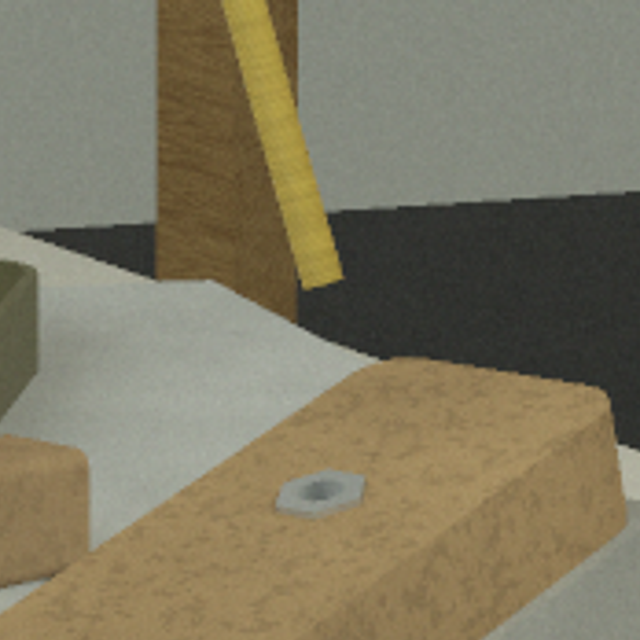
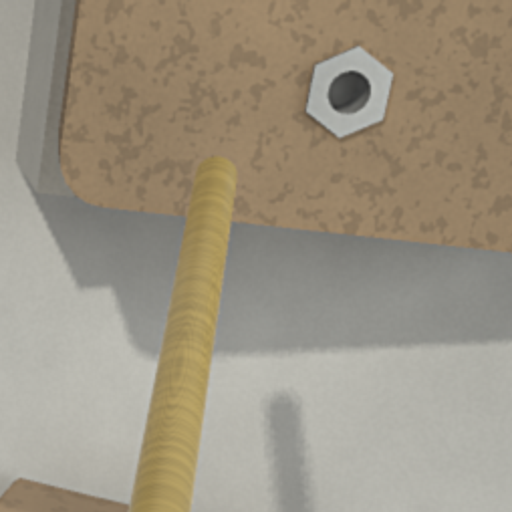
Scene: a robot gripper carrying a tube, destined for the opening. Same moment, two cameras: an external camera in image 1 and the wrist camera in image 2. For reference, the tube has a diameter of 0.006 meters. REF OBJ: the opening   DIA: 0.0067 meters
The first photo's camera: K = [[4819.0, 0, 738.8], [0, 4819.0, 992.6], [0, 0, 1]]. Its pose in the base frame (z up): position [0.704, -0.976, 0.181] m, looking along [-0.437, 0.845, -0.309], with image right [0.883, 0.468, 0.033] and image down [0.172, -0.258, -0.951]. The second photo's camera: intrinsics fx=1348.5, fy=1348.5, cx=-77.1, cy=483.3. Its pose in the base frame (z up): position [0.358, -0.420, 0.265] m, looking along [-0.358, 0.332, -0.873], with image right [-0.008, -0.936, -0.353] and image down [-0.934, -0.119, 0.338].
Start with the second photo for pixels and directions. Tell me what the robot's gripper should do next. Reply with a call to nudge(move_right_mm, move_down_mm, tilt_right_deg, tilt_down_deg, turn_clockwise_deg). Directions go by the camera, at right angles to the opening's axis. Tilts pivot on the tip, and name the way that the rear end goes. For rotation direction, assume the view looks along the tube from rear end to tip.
nudge(22.6, -9.5, 10, -14, 0)
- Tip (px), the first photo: (323, 282)
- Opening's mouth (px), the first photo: (320, 490)
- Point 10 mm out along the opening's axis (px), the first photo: (308, 427)
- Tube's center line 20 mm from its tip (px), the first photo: (284, 147)
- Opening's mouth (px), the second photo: (349, 92)
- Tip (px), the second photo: (216, 176)
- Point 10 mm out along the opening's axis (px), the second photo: (363, 100)
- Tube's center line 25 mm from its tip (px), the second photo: (203, 252)
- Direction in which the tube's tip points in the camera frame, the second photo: [0.24, -0.58, 0.78]
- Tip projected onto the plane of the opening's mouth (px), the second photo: (199, 152)
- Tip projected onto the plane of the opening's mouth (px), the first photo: (348, 416)
